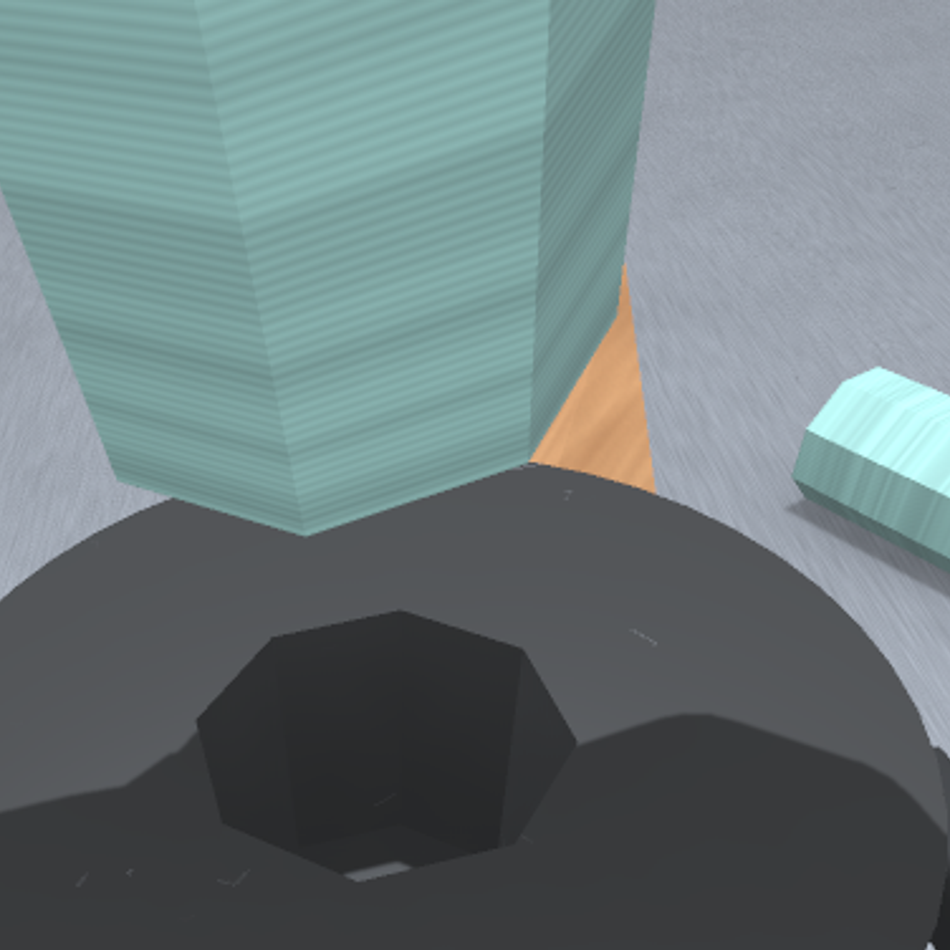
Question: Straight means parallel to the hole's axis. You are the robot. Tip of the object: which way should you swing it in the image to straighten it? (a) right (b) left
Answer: b
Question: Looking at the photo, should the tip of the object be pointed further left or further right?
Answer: It should be pointed further left.
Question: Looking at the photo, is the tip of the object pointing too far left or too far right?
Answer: It's pointing too far right.
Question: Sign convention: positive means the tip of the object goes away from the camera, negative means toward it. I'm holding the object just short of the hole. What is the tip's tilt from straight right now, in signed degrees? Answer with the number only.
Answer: 10.1
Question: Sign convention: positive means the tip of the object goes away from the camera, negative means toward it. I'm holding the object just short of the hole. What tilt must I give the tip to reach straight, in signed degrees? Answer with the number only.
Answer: -10.1
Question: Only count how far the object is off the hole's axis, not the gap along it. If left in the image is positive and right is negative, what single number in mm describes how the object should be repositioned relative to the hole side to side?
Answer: -2.0 mm
